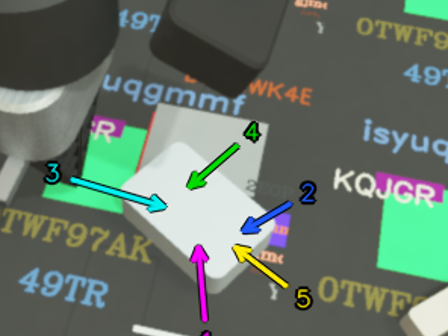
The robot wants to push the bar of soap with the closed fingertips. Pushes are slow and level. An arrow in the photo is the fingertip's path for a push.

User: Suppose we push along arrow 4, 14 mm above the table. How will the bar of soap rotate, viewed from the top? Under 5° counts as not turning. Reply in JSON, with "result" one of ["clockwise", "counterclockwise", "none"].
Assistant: {"result": "counterclockwise"}
